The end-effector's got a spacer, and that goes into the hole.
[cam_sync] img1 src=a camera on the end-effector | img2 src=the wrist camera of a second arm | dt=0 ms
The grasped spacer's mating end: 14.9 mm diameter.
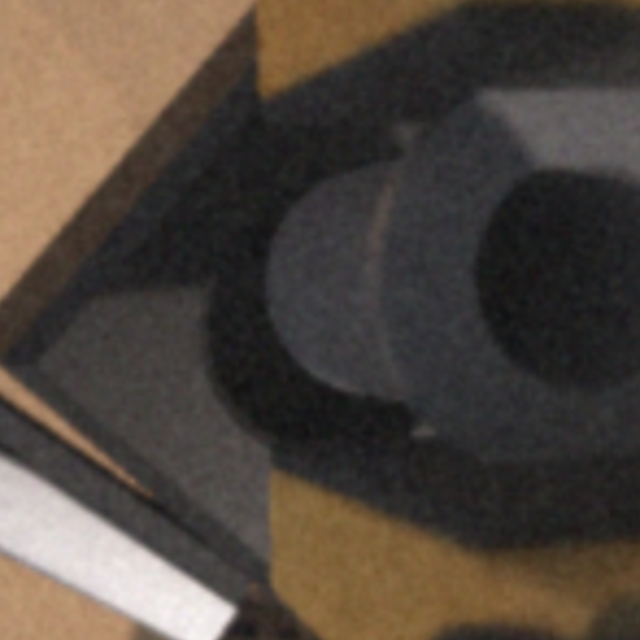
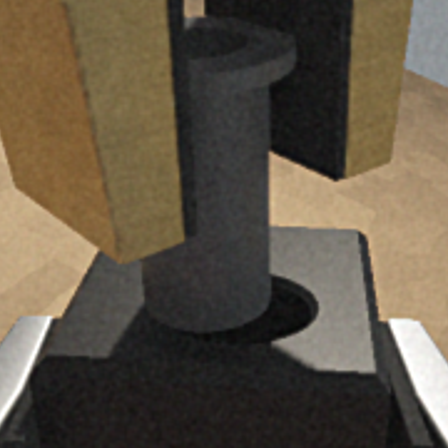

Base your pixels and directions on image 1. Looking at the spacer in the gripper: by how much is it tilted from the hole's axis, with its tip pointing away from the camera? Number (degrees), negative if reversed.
+4

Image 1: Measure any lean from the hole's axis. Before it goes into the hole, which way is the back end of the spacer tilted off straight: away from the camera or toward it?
The back end is tilted 4° toward the camera.

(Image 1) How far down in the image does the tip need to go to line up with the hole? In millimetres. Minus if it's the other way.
+3.3

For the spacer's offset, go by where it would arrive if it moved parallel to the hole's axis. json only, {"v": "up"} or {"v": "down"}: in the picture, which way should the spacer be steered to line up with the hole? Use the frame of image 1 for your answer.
{"v": "down"}

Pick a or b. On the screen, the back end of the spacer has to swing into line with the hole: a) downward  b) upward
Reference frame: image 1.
a

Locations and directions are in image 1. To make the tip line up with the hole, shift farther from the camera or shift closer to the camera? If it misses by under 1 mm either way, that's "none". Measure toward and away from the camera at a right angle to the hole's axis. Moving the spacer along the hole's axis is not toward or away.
Closer

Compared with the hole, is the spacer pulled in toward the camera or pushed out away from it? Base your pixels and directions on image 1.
Pushed out
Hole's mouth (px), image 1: [336, 322]
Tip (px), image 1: [374, 281]
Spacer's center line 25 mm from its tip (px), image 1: [542, 276]
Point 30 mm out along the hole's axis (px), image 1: [564, 393]
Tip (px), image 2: [207, 296]
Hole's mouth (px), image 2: [237, 304]
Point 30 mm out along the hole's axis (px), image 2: [242, 40]
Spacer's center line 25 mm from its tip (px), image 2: [195, 86]
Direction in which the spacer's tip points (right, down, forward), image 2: [0.04, 0.83, 0.56]
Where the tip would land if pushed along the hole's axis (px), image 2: [207, 303]
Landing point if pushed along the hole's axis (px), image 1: [368, 280]
